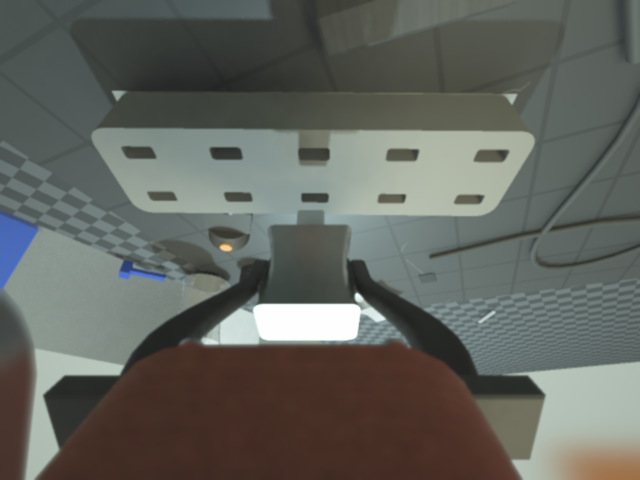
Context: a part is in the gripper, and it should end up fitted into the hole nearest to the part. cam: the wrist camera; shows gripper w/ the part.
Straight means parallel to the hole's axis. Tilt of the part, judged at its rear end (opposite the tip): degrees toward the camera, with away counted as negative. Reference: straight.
7°

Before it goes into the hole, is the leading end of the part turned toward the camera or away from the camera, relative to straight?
away

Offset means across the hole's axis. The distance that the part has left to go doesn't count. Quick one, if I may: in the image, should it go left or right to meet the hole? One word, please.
right

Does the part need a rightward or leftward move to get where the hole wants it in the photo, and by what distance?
Rightward, 1.7 mm

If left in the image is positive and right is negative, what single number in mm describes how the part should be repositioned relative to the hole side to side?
-1.7 mm

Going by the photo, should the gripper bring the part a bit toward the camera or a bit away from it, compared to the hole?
A bit away from the camera, 5.3 mm.

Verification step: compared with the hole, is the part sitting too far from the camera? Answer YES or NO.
NO

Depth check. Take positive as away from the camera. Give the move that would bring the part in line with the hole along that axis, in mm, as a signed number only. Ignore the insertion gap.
+5.3
